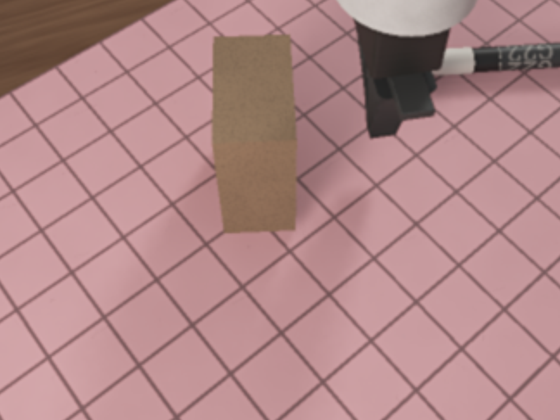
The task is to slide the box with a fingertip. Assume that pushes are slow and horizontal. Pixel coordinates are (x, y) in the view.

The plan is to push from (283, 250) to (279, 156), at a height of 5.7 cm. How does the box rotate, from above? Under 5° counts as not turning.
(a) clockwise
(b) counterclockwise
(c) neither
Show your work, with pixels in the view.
In the view, it goes mostly up.
The center of mass is at (256, 137). Projected to the push's height, it's at (255, 123).
The push's line passes right of the center of mass.
Pushing up, right of the center of mass, turns it counterclockwise.
Answer: b
